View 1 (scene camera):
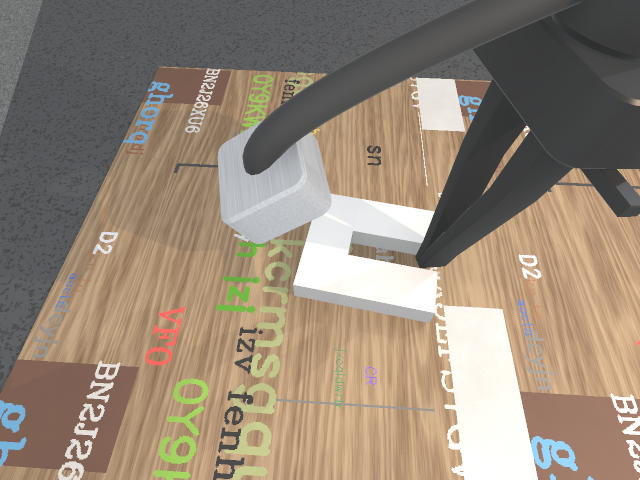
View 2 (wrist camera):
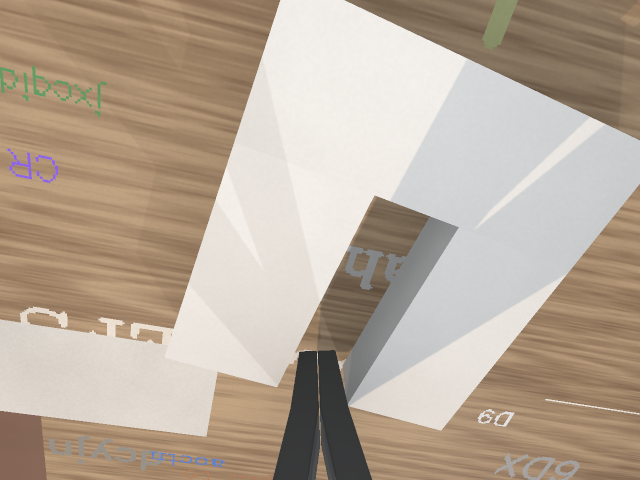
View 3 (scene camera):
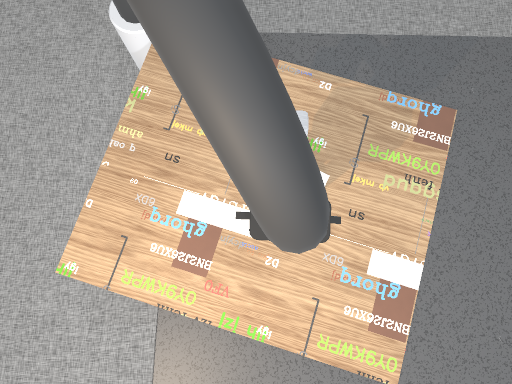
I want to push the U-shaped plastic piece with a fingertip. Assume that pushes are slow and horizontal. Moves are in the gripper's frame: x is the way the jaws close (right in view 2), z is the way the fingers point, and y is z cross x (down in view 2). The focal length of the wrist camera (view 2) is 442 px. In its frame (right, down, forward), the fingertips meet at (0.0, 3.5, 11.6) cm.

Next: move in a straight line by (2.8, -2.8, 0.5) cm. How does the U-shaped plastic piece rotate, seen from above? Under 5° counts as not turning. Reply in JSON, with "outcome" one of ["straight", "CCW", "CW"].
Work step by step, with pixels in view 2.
The push goes from (318, 372) to (435, 278).
In view 2, it goes mostly right.
The center of mass is at (387, 239). Projected to the push's height, it's at (388, 245).
The push's line passes below the center of mass.
Pushing right, below the center of mass, turns it counterclockwise.
Answer: {"outcome": "CCW"}

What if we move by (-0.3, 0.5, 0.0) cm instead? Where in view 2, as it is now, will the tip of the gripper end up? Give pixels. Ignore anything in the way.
(307, 382)

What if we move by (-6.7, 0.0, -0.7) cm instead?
(49, 409)

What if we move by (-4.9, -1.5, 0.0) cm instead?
(113, 345)

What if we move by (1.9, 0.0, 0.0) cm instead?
(391, 369)
